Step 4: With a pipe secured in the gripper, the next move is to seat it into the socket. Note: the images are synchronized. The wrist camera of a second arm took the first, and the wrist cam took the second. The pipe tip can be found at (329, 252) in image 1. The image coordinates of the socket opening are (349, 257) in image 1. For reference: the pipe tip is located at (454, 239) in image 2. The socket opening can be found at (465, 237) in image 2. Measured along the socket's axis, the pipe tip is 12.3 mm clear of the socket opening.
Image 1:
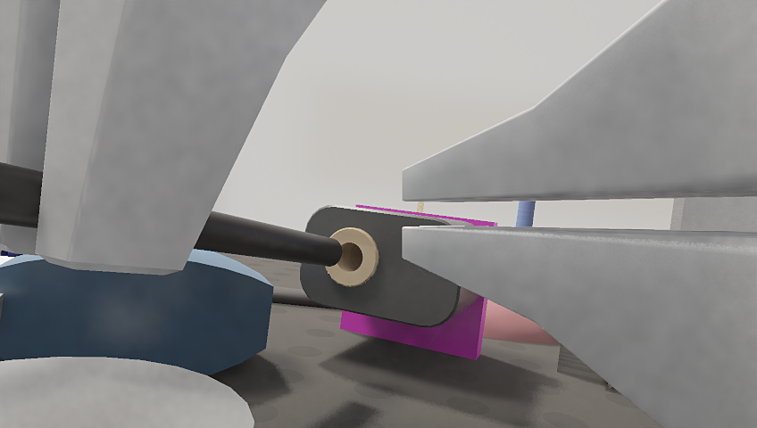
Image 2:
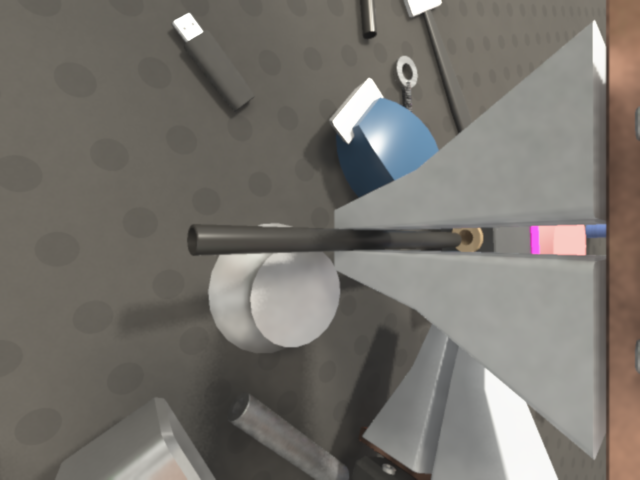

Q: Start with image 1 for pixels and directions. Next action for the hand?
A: Swing the pipe's tail end 7 degrees toward the bottom of the picture and 4 degrees to the near side, pivoting on its leading end. Shift the pipe 1.7 mm toward the bottom of the picture and 0.5 mm to the far side. Then guide it straight in.
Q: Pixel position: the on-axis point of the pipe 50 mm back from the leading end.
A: (166, 222)
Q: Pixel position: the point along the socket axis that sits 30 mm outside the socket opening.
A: (290, 263)
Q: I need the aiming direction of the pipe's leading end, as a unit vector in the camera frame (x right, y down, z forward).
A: [0.43, 0.16, 0.89]
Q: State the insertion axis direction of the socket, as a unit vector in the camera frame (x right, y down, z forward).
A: [0.36, 0.04, 0.93]
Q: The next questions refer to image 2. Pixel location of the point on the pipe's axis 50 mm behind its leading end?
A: (387, 239)
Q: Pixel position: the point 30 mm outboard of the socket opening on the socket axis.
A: (426, 243)
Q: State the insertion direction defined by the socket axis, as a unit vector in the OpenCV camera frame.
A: [0.83, -0.09, 0.56]
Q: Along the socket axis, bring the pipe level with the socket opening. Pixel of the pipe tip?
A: (468, 237)
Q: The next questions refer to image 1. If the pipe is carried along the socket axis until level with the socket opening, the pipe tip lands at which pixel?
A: (350, 250)
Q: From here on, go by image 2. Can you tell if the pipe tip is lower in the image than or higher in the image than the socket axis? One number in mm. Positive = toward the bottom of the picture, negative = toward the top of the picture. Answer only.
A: +0.4
